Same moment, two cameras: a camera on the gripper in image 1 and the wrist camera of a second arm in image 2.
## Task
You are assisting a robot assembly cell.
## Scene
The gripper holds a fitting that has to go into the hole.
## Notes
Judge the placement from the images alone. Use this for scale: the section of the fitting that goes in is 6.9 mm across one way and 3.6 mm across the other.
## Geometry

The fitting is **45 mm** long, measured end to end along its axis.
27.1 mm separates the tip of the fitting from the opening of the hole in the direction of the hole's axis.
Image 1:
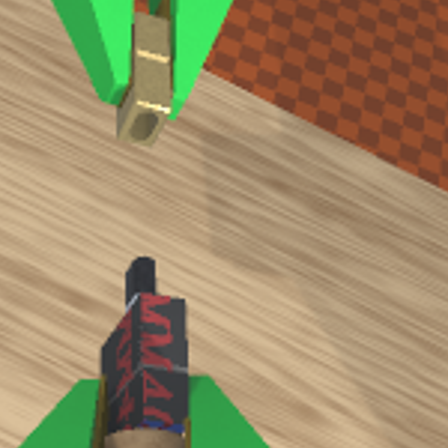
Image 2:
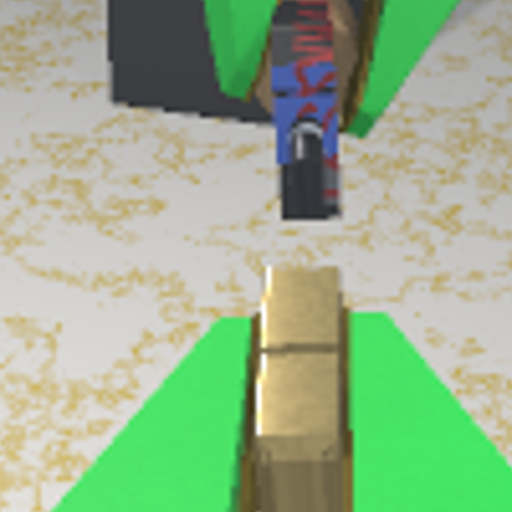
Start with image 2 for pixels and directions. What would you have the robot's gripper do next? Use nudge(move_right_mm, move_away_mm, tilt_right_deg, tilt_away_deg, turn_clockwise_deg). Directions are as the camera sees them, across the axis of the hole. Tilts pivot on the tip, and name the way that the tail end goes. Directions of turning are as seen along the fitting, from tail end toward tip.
nudge(0.1, -3.2, 1, -3, 0)
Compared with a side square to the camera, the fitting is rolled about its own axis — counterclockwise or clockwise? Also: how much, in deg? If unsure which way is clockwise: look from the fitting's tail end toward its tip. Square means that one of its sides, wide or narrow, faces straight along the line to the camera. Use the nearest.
clockwise, 2°
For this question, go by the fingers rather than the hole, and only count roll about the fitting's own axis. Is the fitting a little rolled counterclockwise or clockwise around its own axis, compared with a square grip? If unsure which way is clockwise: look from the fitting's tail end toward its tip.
clockwise
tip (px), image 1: (140, 266)
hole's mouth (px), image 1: (143, 126)
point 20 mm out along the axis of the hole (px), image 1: (145, 218)
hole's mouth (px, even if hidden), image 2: (305, 312)
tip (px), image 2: (307, 187)
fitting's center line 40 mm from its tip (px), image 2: (305, 42)
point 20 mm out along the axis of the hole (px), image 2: (308, 196)
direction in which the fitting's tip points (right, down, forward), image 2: [0.01, 0.44, -0.90]
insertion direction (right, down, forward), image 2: [-0.01, 0.49, -0.87]
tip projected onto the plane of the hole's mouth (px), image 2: (303, 342)
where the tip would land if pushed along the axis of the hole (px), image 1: (139, 139)
